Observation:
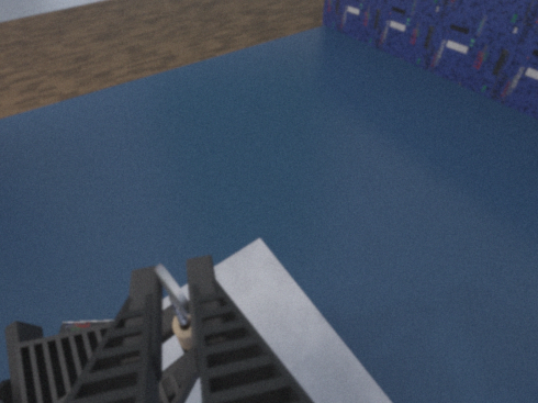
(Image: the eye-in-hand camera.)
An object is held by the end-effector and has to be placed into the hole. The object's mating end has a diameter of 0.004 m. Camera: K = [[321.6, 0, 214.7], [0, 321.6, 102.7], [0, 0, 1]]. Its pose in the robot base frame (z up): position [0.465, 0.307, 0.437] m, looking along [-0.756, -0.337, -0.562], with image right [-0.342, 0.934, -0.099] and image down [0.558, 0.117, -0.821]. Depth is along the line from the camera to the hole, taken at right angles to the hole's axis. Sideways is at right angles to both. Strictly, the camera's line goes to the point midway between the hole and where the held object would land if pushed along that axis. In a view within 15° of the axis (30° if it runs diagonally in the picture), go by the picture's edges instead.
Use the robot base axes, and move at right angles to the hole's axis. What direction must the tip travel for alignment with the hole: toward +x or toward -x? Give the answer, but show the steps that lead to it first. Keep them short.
Move to the right ≈ 0.3 mm, along [-0.71, 0.70, 0.00]
Move away from the viewer ≈ 1.9 mm, along [-0.70, -0.71, 0.13]
x: 0.3 × -0.71 + 1.9 × -0.7 = -1.5 mm
So: -x
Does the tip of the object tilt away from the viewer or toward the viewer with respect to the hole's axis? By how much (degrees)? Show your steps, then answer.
Tip at [183, 319]
30 mm back along its center line: [172, 288]
If it were straight, that would be at [172, 288]
The difference has a component of 0.0 px away from the viewer
At about 3.35 px/mm, that's 0.0 / 3.35 = 0.0 mm
Its back end leans asin(0.0 / 30) = 0° that way
So: 0 degrees
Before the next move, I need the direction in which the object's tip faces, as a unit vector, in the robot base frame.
[-0.09, -0.09, -0.99]
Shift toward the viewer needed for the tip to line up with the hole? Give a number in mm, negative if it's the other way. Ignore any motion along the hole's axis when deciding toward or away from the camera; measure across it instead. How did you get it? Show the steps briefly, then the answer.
Tip at [183, 319], hole at [185, 323]
Gap along the axis ≈ 12.0 mm
Pushed straight in, it lands at [186, 328]
Its miss has a component of 5.3 px toward the viewer
Scale that way ≈ 2.83 px/mm
Offset = 5.3 / 2.83 = 1.9 mm
So: -1.9
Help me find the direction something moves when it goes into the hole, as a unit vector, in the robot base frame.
[-0.09, -0.09, -0.99]
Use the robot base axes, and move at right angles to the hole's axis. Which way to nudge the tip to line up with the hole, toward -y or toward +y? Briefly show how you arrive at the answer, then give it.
Move to the right ≈ 0.3 mm, along [-0.71, 0.70, 0.00]
Move away from the viewer ≈ 1.9 mm, along [-0.70, -0.71, 0.13]
y: 0.3 × 0.7 + 1.9 × -0.71 = -1.1 mm
So: -y
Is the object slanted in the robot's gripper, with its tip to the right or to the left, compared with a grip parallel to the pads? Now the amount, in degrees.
0 degrees
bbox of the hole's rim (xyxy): [179, 316, 191, 330]
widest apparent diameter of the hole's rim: 14 px
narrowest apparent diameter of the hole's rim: 12 px
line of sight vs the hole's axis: 16 degrees
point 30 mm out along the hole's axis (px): [175, 296]
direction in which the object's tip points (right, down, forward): [0.05, 0.75, 0.66]
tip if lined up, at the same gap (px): [181, 313]
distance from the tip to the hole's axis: 1.9 mm
